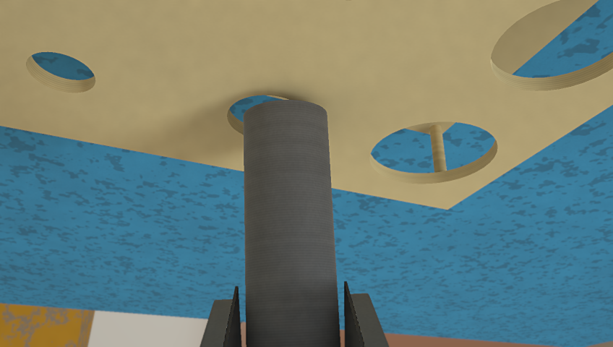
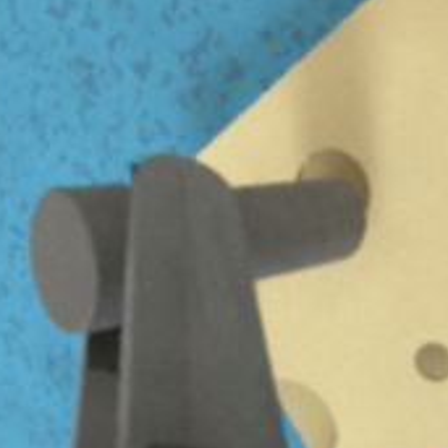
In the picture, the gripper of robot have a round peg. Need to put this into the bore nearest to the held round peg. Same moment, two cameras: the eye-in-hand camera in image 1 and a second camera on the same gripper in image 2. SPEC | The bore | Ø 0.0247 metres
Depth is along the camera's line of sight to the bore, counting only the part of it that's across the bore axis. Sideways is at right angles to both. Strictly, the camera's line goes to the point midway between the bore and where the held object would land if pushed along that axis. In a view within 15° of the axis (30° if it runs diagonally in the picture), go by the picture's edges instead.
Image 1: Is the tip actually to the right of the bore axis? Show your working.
Tip at [285, 116], bore at [268, 119]
Gap along the axis ≈ 2.8 mm
Pushed straight in, it lands at [285, 108]
Its miss has a component of 17.1 px to the right
Scale that way ≈ 3.36 px/mm
Offset = 17.1 / 3.36 = 5.1 mm
So: Yes

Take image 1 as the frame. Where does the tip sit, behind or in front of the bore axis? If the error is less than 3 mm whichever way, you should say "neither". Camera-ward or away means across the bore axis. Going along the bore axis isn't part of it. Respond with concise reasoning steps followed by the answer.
Image 1: tip at [285, 116], bore at [268, 119]
Image 2: tip at [332, 219], bore at [331, 190]
Let g be the gap along the axis, d the offset away from image 1's camera, and s the offset to the right in image 1
s ≈ 5.1 mm
In image 1 it looks -1.1 mm out along the axis: 0.83 g + 0.55 d - 0.01 s = -1.1
In image 2 it looks 7.9 mm across the axis (down is positive): -0.85 d + 0.53 s = 7.9
Solving: g = 2.8 mm, d = -6.1 mm
So: In front

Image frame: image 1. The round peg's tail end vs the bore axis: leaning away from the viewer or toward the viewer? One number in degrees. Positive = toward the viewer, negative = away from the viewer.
-12

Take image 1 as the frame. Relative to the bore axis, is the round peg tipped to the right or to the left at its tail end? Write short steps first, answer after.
Tip at [285, 116]
50 mm back along its center line: [291, 292]
If it were straight, that would be at [278, 286]
The difference has a component of 14.9 px to the right
At about 3.91 px/mm, that's 14.9 / 3.91 = 3.8 mm
Its tail end leans asin(3.8 / 50) = 4° that way, so its tip points to the left
So: Right
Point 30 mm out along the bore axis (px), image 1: [262, 210]
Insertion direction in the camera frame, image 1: [0.02, -0.89, 0.46]
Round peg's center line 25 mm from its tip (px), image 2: [270, 230]
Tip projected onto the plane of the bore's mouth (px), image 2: [336, 217]

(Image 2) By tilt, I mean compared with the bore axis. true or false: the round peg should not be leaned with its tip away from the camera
false
